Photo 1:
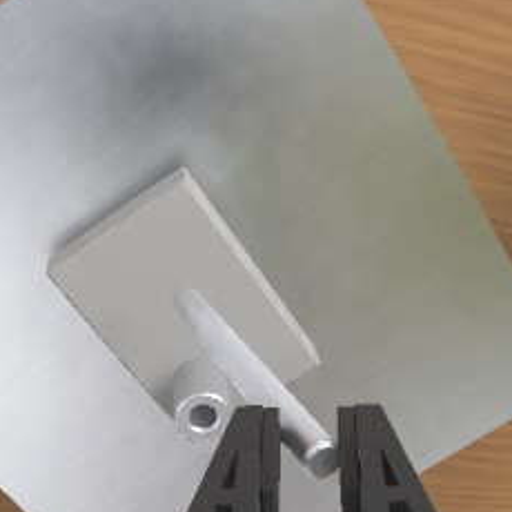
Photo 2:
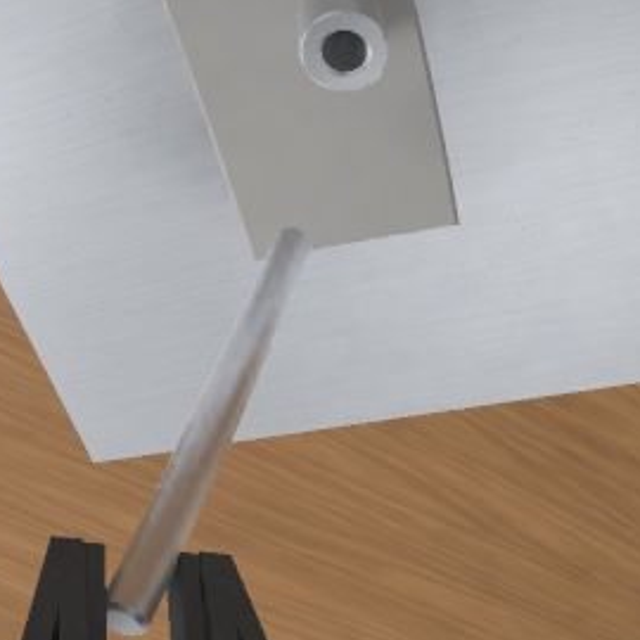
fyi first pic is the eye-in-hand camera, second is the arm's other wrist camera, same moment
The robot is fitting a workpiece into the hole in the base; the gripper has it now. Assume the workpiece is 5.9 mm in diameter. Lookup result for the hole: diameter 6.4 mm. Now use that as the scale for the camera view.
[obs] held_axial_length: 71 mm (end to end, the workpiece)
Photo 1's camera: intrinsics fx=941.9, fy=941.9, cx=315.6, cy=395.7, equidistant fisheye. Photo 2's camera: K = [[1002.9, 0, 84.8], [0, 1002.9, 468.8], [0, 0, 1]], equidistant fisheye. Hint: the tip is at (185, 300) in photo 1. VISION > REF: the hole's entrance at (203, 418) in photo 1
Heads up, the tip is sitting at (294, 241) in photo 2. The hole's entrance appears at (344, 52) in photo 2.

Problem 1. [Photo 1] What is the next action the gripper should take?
Tilt the workpiece's back end 13 degrees to the left and 6 degrees away from the viewer, pivoting on its tip. Move the workpiece 1 mm to the right and 31 mm away from the viewer. Then slide it straight in.
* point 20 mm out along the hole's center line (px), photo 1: (210, 471)
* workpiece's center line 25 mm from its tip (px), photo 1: (222, 344)
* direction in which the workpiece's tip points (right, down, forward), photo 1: [-0.39, -0.40, 0.83]
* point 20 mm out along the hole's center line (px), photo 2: (353, 115)
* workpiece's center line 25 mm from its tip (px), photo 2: (248, 345)
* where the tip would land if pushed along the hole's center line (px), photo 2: (294, 229)
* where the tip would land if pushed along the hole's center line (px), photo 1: (185, 293)
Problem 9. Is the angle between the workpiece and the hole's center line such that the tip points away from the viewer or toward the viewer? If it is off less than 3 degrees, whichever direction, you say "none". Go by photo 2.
none
